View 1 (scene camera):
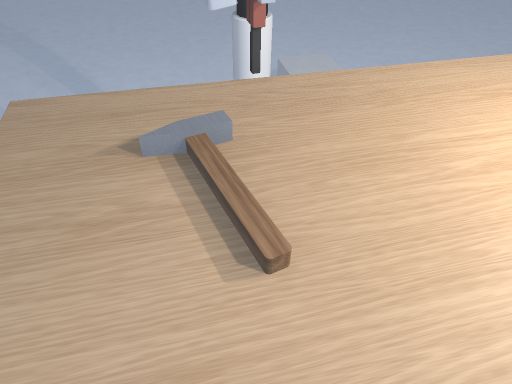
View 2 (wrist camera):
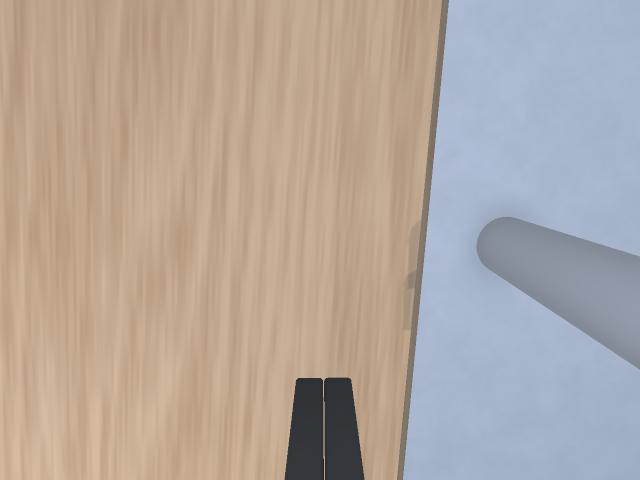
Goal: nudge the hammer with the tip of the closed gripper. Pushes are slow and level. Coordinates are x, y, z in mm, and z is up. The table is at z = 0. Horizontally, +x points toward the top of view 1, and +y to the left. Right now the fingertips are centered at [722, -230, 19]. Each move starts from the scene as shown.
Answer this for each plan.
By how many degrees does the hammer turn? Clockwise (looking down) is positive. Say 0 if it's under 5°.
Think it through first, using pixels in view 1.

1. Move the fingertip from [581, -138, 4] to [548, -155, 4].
Center of mass: [198, 138]
Path: [185, 127] to [195, 141]
Looking along the push, its line passes 1 mm right of the center of mass.
That leaves almost no lever to turn it.
Answer: 0

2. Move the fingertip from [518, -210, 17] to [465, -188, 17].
Center of mass: [198, 138]
Path: [237, 147] to [215, 176]
Looking along the push, its line passes 54 mm left of the center of mass.
Pushing on the left turns it clockwise.
Answer: 16

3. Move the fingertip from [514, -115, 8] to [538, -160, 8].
Center of mass: [198, 138]
Path: [157, 155] to [198, 144]
Looking along the push, its line passes 2 mm right of the center of mass.
That leaves almost no lever to turn it.
Answer: 0
